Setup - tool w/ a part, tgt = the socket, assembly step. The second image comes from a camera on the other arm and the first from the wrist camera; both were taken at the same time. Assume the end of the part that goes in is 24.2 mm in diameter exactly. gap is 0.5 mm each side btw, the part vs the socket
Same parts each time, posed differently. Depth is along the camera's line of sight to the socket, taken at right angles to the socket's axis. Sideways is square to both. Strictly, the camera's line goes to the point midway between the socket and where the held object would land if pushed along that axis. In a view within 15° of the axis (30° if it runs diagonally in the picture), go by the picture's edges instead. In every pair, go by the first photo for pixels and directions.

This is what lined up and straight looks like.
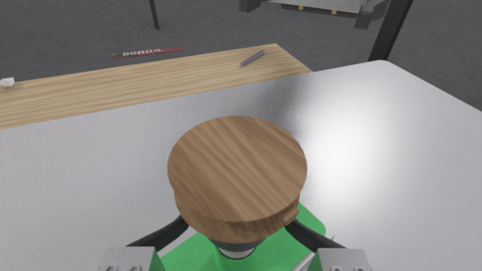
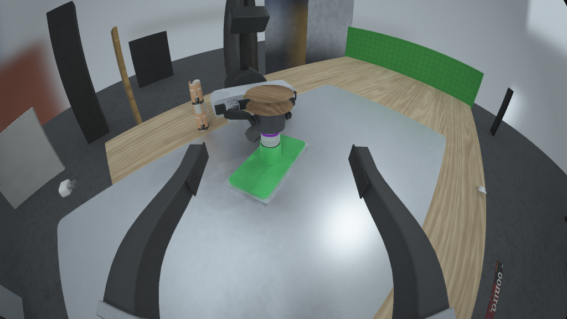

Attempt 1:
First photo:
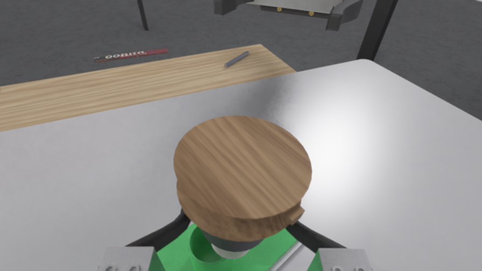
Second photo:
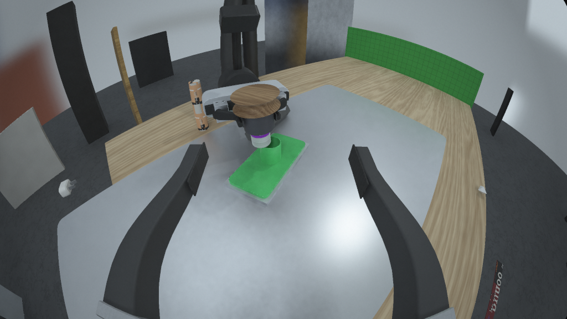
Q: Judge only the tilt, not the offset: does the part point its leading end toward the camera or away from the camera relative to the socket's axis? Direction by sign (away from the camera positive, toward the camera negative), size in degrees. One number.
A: -1
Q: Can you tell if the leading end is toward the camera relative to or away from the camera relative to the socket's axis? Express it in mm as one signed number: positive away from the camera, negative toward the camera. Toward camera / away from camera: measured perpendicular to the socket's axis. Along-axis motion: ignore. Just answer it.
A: -2
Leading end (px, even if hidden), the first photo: [231, 238]
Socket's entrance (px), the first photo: [211, 239]
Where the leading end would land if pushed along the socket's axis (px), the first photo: [231, 240]
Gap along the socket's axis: 3 mm

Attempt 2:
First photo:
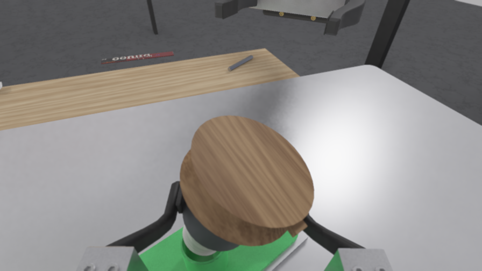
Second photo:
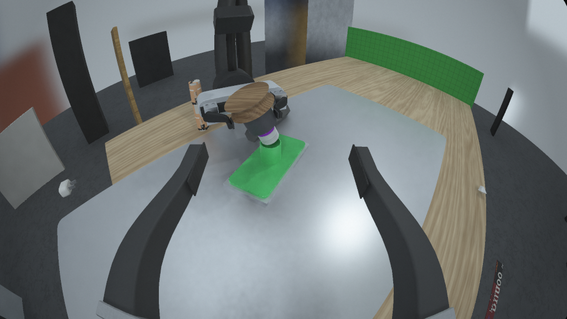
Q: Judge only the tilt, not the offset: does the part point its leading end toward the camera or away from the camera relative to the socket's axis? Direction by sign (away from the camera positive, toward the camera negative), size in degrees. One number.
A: 8
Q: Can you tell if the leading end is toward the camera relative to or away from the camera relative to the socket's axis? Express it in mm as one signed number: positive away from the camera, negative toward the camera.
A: 0
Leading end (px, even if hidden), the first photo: [202, 234]
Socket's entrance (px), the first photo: [203, 239]
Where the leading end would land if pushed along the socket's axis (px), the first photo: [203, 239]
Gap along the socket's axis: 6 mm

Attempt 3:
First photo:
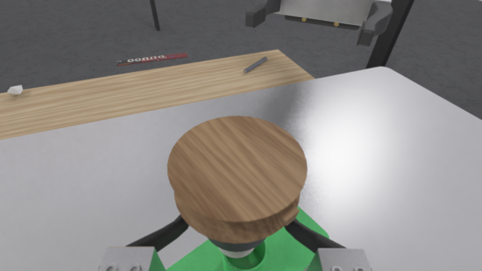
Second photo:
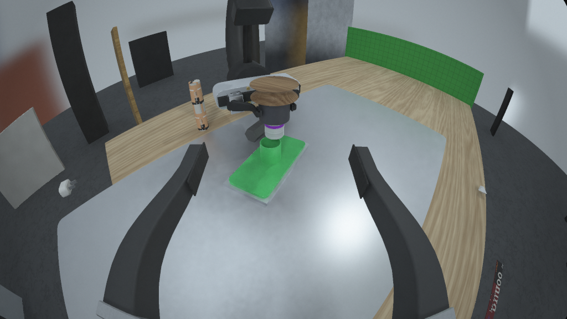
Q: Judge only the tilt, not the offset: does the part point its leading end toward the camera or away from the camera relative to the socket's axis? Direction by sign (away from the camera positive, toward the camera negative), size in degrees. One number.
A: 0
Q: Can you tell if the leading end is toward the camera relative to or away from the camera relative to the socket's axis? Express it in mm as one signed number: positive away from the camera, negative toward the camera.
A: 1
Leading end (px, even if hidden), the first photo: [236, 237]
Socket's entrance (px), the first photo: [245, 247]
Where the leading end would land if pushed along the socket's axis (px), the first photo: [236, 245]
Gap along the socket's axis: 11 mm

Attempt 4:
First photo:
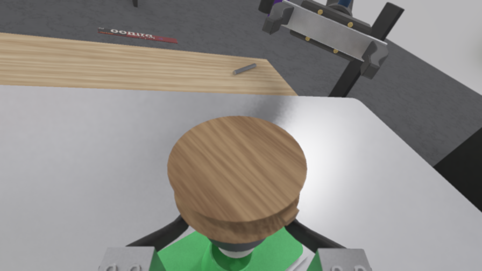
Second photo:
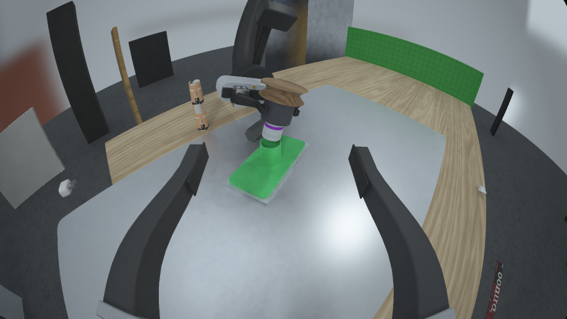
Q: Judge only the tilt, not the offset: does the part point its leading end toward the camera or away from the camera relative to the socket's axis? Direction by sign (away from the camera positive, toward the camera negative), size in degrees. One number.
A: 8
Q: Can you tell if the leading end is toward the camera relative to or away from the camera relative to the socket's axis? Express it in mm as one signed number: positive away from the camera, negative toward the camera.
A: 2
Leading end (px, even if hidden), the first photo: [236, 237]
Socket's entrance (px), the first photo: [232, 248]
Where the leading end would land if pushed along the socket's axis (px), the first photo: [232, 244]
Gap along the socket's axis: 10 mm

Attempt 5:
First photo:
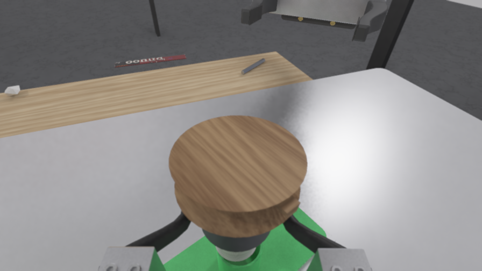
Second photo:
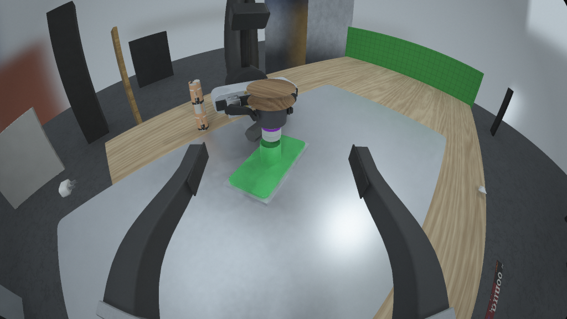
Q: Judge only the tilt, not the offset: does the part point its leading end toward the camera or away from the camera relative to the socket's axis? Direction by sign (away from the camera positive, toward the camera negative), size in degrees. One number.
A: -2
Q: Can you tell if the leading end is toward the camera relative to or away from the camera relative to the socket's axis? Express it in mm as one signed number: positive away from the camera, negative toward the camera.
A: -2
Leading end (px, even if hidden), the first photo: [235, 240]
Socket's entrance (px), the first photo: [239, 243]
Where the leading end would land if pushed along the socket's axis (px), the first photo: [235, 246]
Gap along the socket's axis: 7 mm
